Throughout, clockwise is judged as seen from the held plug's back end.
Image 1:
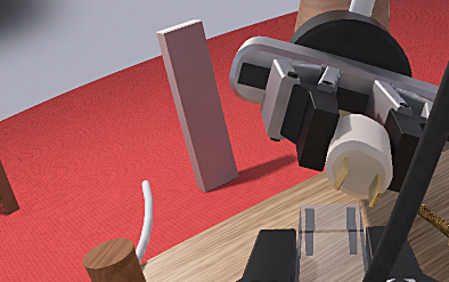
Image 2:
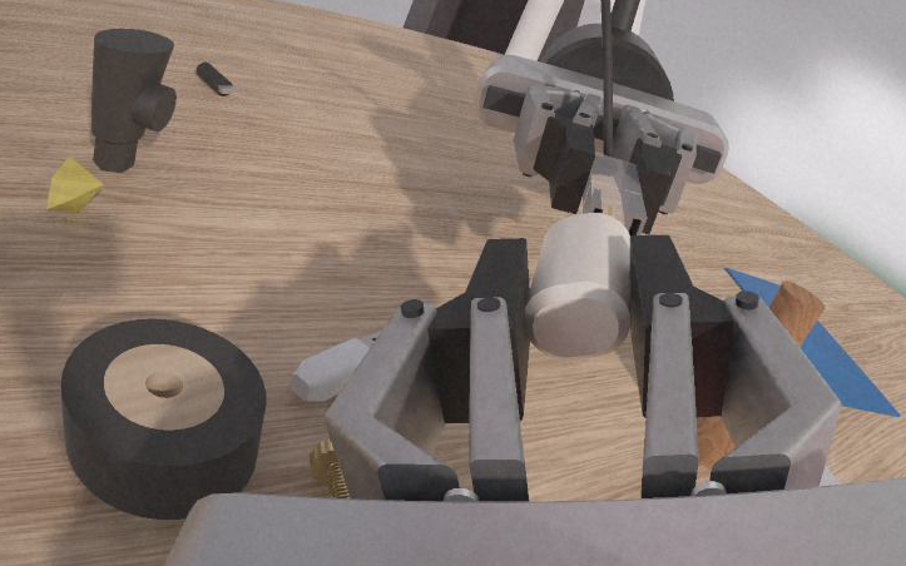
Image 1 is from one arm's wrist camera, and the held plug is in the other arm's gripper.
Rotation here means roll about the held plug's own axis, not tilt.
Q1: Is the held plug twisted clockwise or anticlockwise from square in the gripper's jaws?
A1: Anticlockwise
